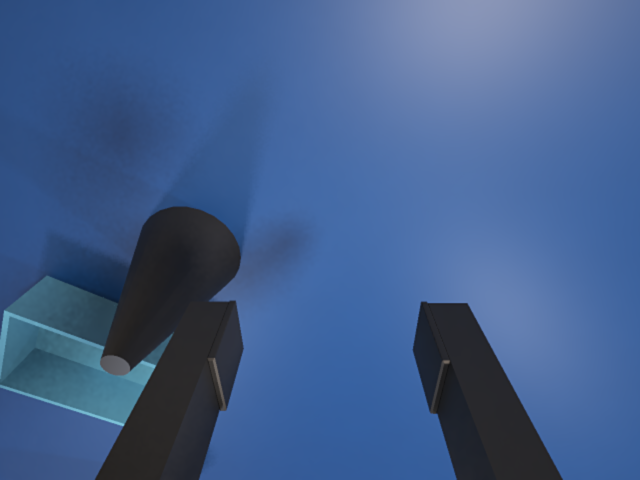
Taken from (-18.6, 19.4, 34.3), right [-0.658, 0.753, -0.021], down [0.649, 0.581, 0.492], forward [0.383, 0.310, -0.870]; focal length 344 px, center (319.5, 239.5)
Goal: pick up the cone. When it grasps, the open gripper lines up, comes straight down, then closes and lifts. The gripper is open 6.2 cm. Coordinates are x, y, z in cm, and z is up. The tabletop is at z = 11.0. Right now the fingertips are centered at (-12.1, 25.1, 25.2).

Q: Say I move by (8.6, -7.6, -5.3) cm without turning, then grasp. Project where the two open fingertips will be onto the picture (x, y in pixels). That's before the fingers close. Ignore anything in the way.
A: (48, 269) and (167, 270)

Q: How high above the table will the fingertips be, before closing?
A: 8.8 cm

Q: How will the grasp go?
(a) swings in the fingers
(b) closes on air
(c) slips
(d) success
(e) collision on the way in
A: b

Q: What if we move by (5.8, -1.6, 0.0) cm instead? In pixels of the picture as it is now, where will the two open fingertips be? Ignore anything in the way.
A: (125, 385) and (278, 386)

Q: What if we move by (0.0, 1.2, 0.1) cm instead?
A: (266, 343) and (438, 344)
